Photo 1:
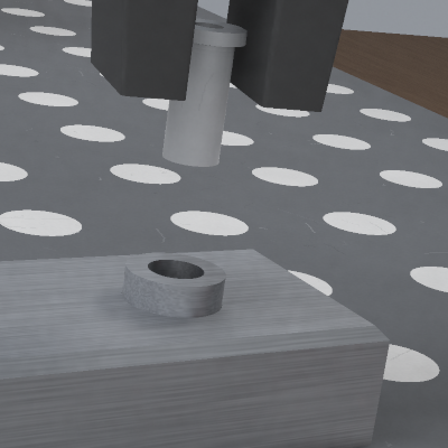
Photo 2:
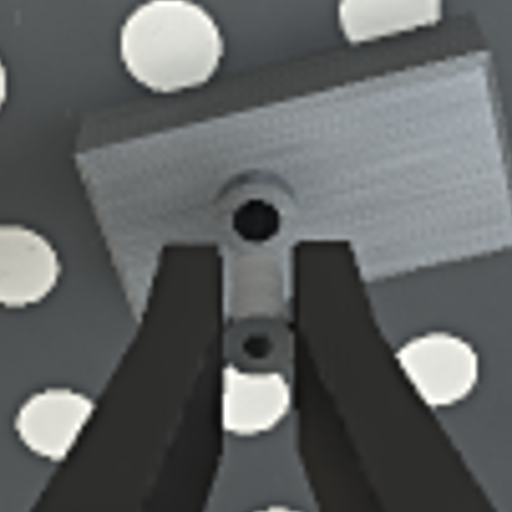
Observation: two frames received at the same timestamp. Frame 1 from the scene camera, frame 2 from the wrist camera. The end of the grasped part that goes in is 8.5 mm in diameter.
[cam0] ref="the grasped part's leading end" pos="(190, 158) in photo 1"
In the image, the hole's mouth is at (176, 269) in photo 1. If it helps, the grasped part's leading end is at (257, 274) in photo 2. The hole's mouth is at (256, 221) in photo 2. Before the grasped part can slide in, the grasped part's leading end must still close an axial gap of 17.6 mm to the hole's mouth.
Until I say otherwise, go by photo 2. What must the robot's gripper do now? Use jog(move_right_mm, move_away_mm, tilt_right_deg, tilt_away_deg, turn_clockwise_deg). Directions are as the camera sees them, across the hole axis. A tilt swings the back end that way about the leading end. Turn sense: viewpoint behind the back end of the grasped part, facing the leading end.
jog(0.0, 0.0, 0, 0, 0)
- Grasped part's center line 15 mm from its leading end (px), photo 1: (203, 60)
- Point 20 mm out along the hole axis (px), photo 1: (192, 143)
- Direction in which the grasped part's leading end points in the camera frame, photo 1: [-0.15, 0.94, 0.30]
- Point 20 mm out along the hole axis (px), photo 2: (257, 282)
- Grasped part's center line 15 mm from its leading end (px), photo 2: (258, 326)
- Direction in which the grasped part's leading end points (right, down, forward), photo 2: [-0.02, -0.45, 0.89]
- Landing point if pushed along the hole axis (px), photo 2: (256, 221)
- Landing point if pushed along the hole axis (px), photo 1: (176, 269)
